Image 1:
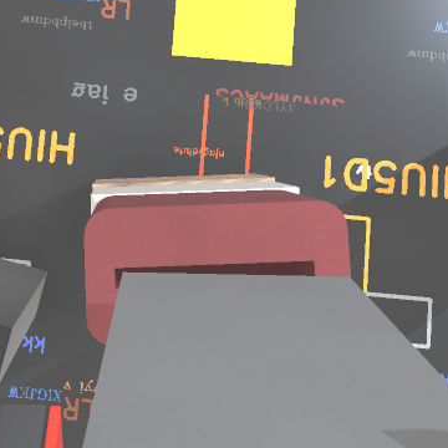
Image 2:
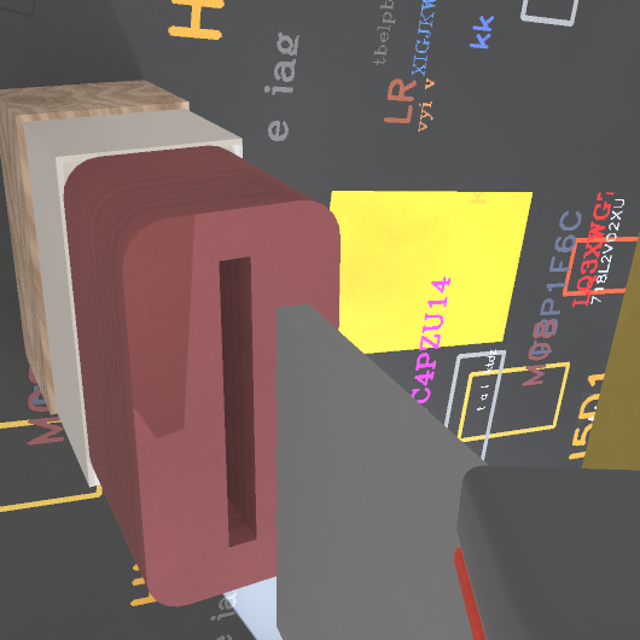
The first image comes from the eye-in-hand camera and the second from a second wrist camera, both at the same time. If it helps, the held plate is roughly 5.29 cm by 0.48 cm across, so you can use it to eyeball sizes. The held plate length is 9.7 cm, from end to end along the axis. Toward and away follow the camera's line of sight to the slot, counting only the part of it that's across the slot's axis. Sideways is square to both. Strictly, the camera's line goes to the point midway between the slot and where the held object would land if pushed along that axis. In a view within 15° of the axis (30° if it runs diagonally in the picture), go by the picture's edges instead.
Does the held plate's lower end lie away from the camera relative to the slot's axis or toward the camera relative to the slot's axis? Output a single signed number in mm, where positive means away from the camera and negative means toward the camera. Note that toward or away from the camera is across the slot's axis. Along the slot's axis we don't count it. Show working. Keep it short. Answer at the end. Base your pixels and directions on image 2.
Image 2: tip at (291, 473), slot at (239, 410)
Image 1: tip at (234, 284), slot at (214, 274)
Let g be the gap along the axis, d the offset away from image 2's camera, and s the offset to the right in image 2
s ≈ 0.1 mm
In image 2 it looks 12.1 mm out along the axis: 0.59 g + 0.81 d = 12.1
In image 1 it looks 2.4 mm across the axis (right is positive): 1.0 d + 0.03 s = 2.4
Solving: g = 17.2 mm, d = 2.4 mm
Answer: 2.4
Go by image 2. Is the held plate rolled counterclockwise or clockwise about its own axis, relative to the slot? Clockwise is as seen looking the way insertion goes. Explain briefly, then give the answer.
Across its tip, its midline runs from (276, 475) to (306, 470)
Matched to the slot, that would run from (276, 476) to (306, 470)
So it's rolled about 2° clockwise
Answer: clockwise
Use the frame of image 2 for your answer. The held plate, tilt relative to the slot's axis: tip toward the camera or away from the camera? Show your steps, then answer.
If it were straight, the held plate would be seen about 41° from end-on
It's seen about 34° from end-on
Its rear end leans 41 - 34 = 7° toward the camera, so its tip points away from the camera
Answer: away
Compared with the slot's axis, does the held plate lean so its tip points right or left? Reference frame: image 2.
right
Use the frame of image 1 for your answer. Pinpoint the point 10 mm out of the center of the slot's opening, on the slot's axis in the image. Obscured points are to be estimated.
(221, 283)
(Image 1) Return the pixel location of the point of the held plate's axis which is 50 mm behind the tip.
(273, 402)
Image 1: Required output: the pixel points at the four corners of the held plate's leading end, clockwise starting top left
(122, 271), (349, 276), (349, 297), (122, 291)
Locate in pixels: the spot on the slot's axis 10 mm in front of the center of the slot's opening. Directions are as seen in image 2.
(263, 440)
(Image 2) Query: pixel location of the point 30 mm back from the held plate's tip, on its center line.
(371, 593)
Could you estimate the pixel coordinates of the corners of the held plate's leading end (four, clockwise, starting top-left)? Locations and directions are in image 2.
(275, 306), (308, 303), (305, 619), (276, 626)
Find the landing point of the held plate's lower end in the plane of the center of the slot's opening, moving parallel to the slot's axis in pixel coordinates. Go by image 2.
(247, 419)
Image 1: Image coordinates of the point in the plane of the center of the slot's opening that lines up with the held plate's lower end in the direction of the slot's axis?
(221, 268)
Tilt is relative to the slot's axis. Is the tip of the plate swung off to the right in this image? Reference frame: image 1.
Yes.
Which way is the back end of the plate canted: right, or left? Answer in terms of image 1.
It's canted left.
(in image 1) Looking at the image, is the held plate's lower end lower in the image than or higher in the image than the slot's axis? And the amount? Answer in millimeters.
higher, 1.4 mm
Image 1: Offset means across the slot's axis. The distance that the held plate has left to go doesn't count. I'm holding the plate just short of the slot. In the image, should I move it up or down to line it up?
down
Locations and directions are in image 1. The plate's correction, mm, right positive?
-1.9 mm
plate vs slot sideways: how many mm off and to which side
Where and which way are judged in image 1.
1.9 mm, right
